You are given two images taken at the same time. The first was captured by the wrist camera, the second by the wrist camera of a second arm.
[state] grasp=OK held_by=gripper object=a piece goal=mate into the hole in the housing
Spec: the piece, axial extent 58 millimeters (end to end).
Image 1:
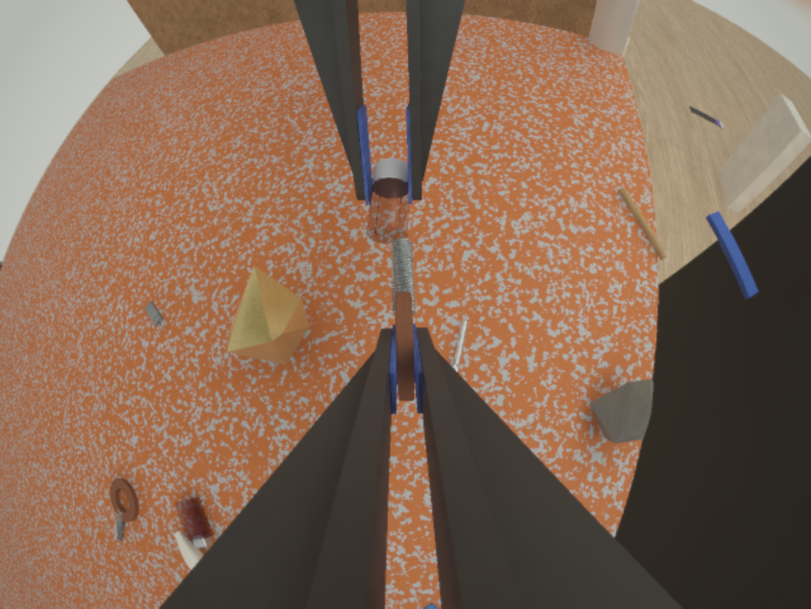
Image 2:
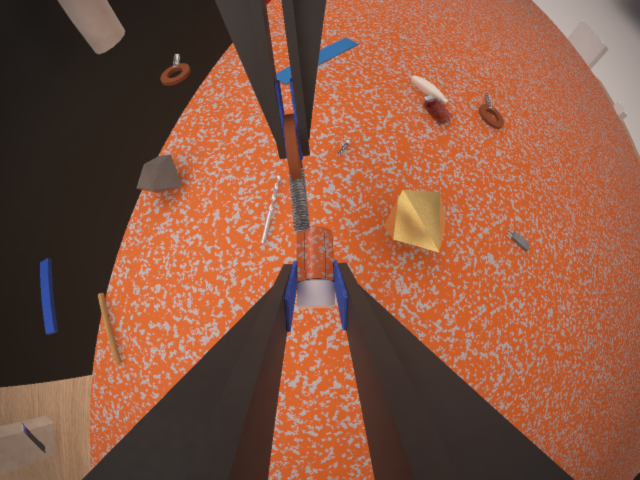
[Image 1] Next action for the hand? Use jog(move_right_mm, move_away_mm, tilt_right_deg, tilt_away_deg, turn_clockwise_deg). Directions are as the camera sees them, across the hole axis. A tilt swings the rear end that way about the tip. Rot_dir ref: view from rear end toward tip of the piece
jog(-5.8, -3.3, -4, 11, 0)

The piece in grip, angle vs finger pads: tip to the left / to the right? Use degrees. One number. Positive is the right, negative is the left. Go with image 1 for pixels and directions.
0
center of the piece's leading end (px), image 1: [401, 244]
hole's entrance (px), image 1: [386, 235]
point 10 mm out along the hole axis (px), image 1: [384, 260]
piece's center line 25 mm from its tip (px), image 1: [403, 302]
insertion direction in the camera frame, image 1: [0.05, -0.96, 0.29]
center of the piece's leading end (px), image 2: [302, 232]
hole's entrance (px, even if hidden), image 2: [314, 232]
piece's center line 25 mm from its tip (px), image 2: [297, 179]
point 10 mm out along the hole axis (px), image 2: [314, 210]
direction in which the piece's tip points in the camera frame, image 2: [0.11, 0.99, -0.12]
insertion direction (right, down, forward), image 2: [0.03, 0.95, -0.30]
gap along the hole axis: 1 mm
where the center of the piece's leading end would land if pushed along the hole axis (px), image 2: [302, 235]
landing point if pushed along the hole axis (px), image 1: [402, 240]

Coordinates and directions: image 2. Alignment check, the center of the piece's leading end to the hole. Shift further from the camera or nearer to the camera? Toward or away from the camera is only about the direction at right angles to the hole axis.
nearer

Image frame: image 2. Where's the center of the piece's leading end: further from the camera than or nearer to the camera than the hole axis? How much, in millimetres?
4 mm further

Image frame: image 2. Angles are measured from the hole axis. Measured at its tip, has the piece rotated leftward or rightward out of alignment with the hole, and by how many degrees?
Rightward, 5°

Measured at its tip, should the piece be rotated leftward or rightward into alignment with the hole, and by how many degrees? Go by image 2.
Leftward, 5°
